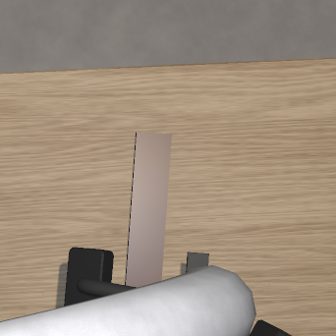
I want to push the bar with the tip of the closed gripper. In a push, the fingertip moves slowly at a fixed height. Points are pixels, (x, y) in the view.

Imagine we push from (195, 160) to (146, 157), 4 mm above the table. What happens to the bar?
It slides, and turns counterclockwise by about 15° (seen from above).
